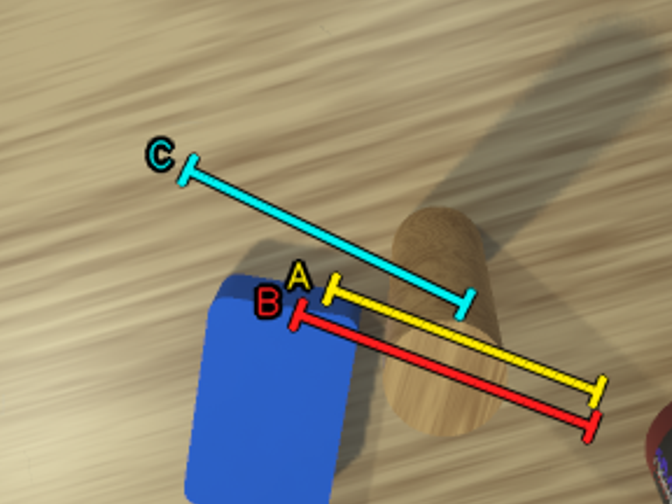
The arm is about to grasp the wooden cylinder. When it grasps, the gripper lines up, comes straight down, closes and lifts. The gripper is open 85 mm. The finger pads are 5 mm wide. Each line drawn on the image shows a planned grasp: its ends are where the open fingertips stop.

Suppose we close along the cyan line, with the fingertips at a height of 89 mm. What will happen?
A finger hits the wooden cylinder on the way in.
